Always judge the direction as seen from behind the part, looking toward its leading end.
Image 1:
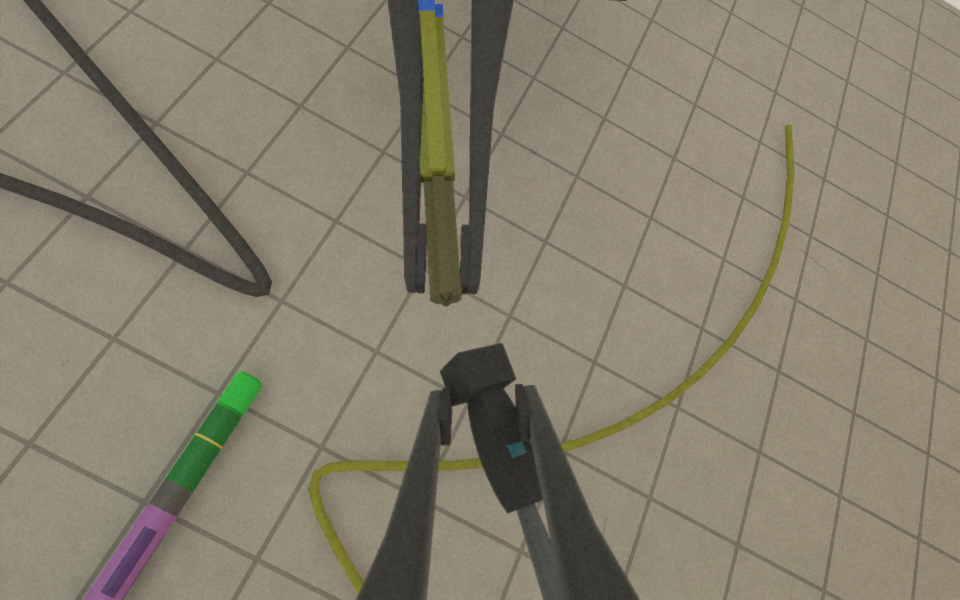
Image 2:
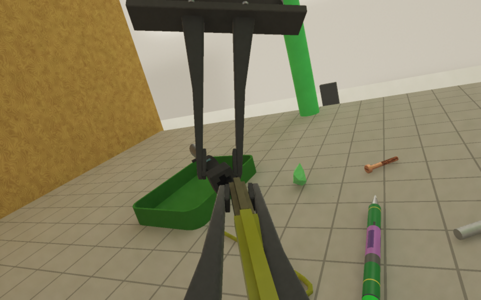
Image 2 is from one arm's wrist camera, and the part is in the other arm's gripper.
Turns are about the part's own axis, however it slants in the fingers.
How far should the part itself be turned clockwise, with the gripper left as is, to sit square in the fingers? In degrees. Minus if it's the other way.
-25.4
